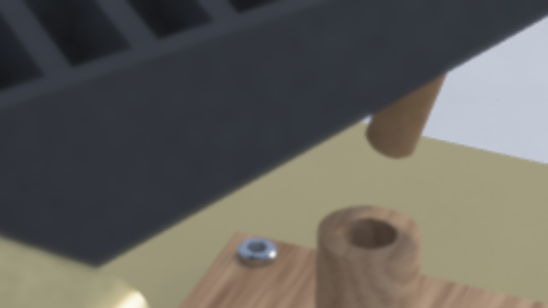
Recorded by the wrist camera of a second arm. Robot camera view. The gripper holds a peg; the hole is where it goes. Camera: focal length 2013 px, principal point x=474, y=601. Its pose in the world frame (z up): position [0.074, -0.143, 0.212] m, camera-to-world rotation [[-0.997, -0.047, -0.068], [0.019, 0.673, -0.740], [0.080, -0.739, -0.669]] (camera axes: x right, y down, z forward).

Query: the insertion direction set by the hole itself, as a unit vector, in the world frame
[0.00, 0.00, -1.00]
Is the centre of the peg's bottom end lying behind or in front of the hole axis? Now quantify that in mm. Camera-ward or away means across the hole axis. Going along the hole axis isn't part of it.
behind, 11.4 mm
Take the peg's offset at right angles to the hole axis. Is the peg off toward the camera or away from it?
away
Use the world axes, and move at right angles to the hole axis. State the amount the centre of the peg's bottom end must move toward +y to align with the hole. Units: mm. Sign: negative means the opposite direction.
11.4
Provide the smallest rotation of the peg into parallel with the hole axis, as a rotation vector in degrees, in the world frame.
[4, 16, 0]
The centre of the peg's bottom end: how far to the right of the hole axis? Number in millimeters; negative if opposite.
1.7
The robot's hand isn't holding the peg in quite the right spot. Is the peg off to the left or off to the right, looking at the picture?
It's off to the right.
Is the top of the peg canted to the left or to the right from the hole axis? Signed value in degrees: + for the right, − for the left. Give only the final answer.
17
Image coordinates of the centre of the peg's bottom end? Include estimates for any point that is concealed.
x=388, y=145
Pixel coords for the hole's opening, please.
x=369, y=233
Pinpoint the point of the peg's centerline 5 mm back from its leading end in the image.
x=401, y=113
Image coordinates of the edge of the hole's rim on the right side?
x=398, y=235
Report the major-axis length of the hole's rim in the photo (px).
58 px
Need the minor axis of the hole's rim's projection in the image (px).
31 px
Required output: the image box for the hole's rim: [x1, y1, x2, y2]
[340, 217, 398, 249]
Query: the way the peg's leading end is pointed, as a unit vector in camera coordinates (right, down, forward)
[-0.36, 0.65, 0.67]
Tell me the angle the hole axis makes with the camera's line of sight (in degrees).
58°
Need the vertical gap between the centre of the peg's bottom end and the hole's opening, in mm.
6.1 mm
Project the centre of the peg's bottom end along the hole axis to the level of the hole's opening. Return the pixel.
x=385, y=187
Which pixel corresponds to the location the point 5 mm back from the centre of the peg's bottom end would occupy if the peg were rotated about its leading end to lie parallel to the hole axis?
x=390, y=110
